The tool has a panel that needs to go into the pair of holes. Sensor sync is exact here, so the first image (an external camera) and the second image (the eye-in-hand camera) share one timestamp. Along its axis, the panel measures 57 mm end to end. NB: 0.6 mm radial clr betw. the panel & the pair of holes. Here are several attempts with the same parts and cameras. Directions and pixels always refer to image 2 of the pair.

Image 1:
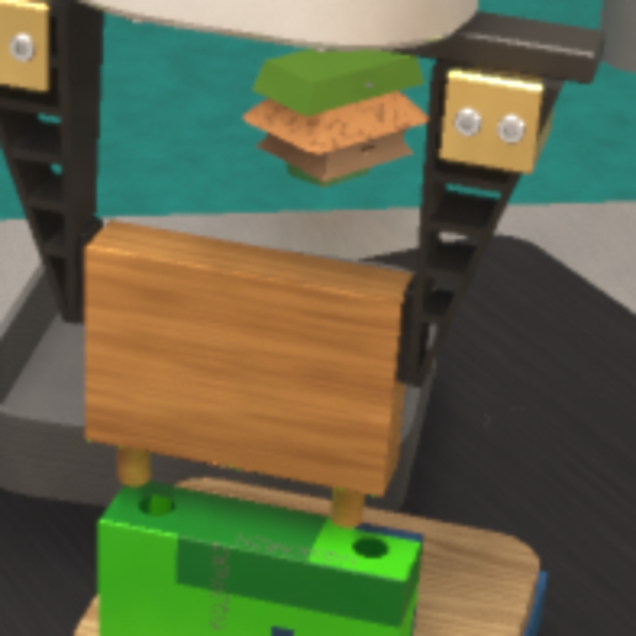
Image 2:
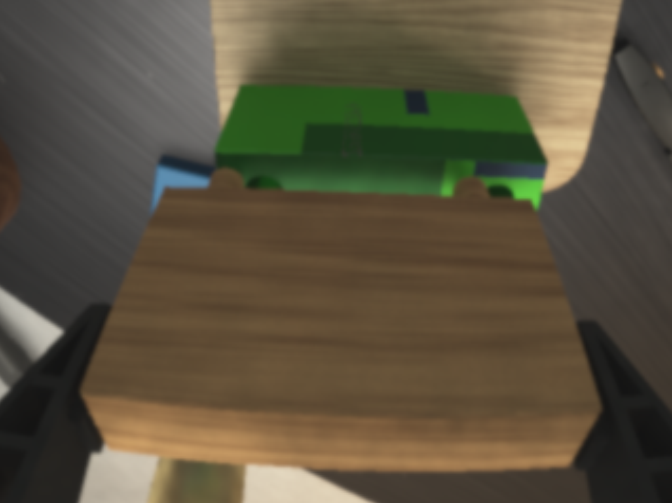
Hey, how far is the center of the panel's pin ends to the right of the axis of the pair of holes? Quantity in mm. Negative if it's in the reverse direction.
-6
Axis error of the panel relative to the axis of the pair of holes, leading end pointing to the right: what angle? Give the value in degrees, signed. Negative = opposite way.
0
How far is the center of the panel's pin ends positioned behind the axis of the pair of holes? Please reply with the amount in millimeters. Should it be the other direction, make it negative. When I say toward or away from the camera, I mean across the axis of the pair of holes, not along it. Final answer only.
-5
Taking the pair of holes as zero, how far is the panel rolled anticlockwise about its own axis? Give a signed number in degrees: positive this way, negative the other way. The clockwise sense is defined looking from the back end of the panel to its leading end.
0
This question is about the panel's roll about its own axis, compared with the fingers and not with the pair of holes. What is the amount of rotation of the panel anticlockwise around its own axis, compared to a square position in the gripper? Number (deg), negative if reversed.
0
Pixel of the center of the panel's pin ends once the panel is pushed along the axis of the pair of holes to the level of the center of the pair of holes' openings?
(348, 177)

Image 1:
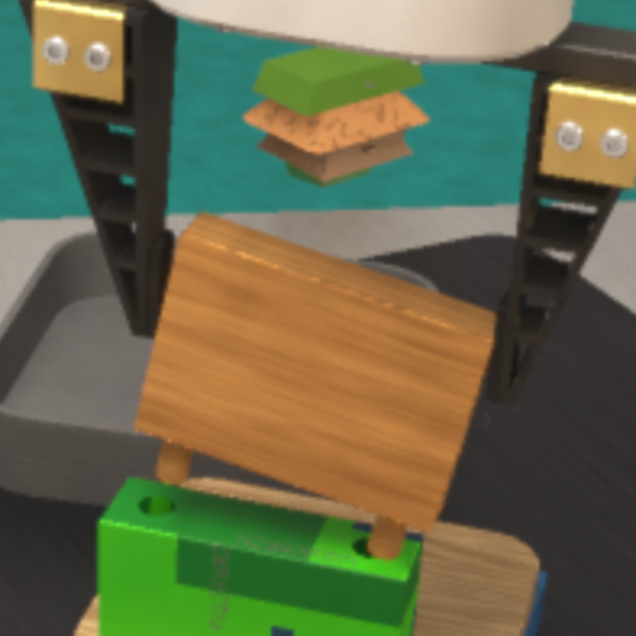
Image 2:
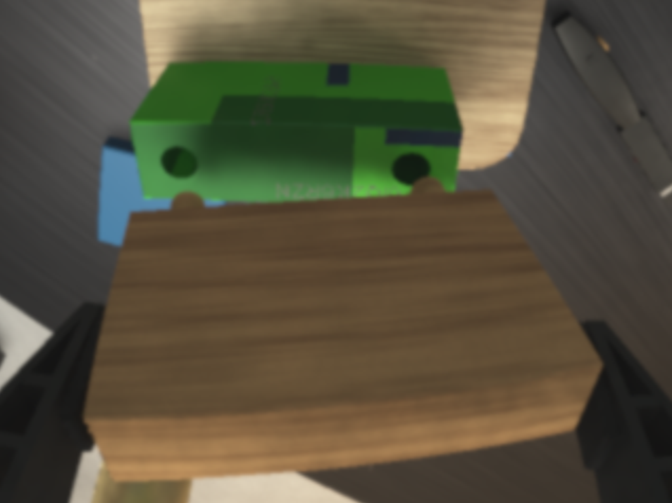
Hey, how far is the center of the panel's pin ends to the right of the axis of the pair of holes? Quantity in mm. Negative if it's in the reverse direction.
+4
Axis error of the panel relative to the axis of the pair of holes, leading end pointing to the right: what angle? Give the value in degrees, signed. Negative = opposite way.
-9
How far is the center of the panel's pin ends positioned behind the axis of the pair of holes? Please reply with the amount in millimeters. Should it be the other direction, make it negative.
+3
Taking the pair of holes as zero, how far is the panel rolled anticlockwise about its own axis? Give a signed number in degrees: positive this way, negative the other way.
0
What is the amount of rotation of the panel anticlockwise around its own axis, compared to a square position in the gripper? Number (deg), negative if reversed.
0
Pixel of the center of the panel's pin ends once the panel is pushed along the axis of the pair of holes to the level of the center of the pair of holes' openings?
(310, 180)
